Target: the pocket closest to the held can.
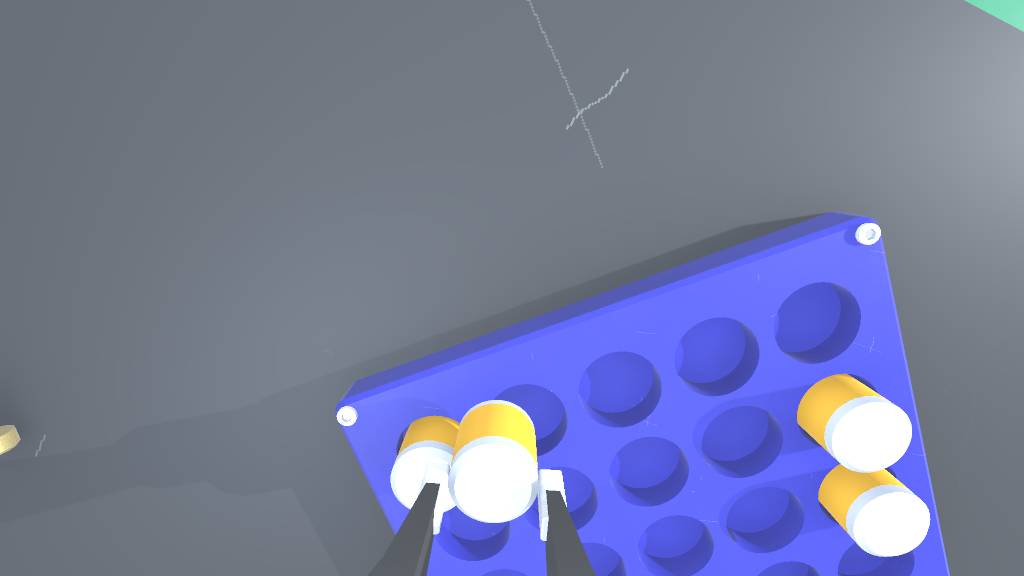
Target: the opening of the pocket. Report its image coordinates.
(526, 421)
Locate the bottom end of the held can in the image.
(496, 431)
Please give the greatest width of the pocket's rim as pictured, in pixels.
81
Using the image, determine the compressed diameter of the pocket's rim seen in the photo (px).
73
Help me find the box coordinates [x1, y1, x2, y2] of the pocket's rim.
[486, 384, 567, 457]
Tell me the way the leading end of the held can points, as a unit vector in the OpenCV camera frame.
[0.01, -0.25, 0.97]
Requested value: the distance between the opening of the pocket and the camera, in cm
18.8 cm
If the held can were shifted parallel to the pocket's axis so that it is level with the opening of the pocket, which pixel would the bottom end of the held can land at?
(498, 414)
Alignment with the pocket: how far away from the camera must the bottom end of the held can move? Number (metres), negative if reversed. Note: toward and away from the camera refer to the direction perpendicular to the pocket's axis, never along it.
0.0027
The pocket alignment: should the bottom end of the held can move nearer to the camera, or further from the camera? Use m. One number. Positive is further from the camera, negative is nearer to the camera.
0.0027
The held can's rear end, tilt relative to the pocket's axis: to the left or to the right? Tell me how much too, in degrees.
0 degrees
